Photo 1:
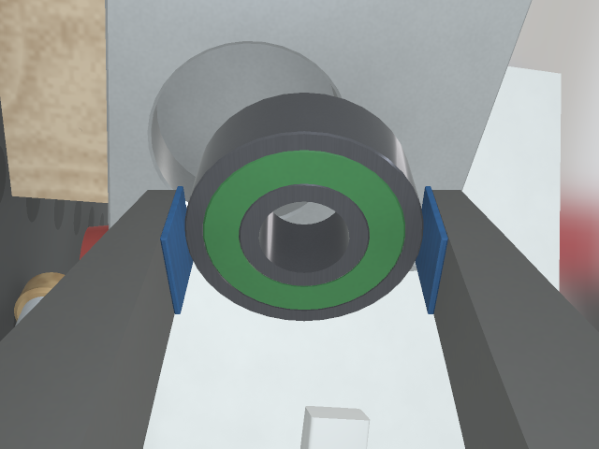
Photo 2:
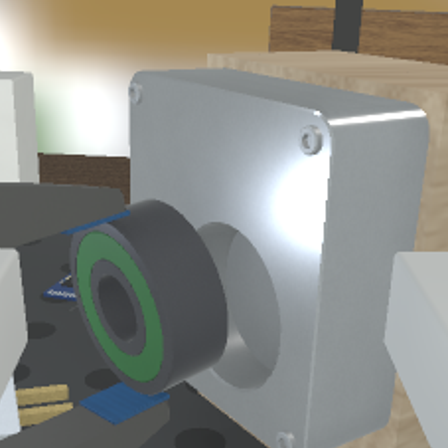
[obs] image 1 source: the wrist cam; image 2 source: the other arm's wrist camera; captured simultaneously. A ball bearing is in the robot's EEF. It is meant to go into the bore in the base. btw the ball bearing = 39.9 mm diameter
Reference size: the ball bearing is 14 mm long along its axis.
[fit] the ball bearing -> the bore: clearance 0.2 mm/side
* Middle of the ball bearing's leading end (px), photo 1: (304, 192)
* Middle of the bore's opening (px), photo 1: (251, 142)
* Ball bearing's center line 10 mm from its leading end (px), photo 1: (304, 223)
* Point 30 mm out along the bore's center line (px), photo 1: (261, 221)
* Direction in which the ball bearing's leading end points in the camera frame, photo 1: [0.00, -0.59, 0.81]
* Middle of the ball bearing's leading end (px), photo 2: (171, 286)
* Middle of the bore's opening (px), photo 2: (226, 308)
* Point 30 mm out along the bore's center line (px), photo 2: (114, 335)
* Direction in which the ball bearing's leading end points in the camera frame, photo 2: [0.78, -0.33, 0.54]
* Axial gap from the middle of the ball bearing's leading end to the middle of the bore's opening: 0.016 m
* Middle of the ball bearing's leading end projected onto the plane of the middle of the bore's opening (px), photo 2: (231, 273)
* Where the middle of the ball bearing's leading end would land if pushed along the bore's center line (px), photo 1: (293, 152)

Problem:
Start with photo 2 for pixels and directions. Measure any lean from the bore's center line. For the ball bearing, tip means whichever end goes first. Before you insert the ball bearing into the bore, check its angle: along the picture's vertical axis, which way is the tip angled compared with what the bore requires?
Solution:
Up

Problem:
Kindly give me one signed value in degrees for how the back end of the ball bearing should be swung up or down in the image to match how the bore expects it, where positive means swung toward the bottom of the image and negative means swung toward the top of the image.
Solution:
-8°

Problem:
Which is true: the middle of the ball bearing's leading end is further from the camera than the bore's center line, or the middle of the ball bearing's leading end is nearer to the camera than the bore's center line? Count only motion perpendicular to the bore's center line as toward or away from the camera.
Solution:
Nearer

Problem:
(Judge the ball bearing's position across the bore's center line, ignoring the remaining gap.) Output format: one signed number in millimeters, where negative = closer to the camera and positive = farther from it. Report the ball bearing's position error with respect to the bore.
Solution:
-6

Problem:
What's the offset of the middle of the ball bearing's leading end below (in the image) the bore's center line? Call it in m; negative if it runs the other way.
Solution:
-0.008

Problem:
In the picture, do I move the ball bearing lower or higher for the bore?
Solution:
Move it lower in the picture.

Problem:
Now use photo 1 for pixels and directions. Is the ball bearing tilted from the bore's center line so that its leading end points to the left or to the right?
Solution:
Right
